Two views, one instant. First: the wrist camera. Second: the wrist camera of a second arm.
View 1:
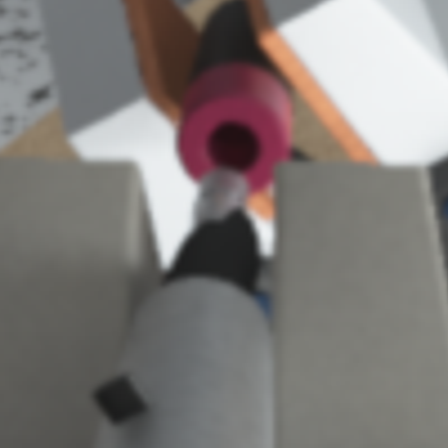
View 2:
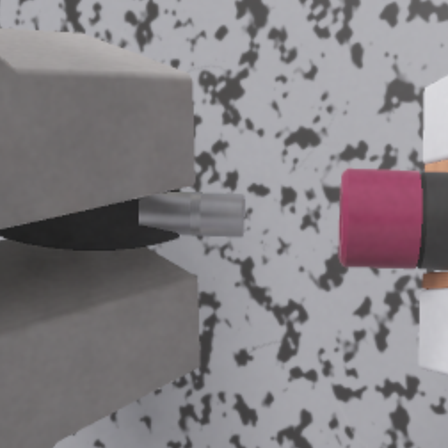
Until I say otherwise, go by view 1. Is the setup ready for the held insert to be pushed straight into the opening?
Yes. It's lined up and straight, so guide it straight in.
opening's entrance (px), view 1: [232, 147]
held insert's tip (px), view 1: [222, 192]
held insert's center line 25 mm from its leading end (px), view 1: [195, 382]
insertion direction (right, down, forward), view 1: [-0.01, -0.46, 0.89]
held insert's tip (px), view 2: [243, 215]
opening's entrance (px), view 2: [340, 217]
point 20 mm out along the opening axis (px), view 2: [93, 209]
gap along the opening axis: 7.9 mm
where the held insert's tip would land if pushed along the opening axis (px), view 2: [340, 219]
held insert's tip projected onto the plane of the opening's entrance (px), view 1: [230, 147]
